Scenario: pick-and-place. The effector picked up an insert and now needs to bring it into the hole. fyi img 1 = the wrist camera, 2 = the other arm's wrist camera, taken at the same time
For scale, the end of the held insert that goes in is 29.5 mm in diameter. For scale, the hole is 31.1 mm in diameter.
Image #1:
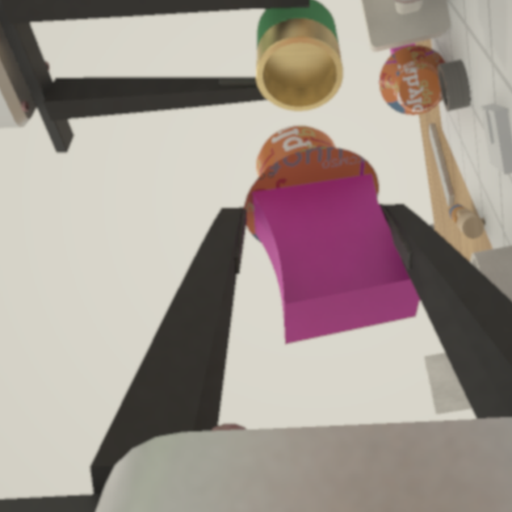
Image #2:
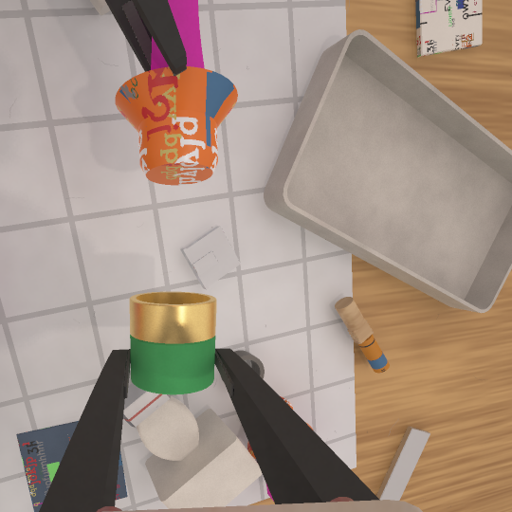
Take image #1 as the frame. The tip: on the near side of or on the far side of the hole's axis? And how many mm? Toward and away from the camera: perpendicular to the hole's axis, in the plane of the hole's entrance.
far side, 2 mm
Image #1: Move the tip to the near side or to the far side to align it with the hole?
near side
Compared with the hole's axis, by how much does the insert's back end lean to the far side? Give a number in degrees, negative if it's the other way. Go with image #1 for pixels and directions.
-2
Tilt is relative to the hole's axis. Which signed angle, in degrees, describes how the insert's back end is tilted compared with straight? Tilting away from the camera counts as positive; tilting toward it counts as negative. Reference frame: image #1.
-2°
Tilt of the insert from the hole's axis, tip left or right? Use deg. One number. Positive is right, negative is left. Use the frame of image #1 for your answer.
-11
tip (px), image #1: (294, 154)
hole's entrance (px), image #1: (299, 76)
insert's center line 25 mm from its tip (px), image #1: (311, 200)
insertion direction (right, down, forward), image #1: [-0.06, -0.70, 0.71]
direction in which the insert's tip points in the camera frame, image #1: [-0.26, -0.65, 0.71]
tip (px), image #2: (179, 174)
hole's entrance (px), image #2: (173, 297)
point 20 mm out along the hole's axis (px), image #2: (173, 248)
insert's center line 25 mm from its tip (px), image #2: (176, 106)
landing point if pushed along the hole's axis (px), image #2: (178, 299)
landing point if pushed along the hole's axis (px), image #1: (290, 80)
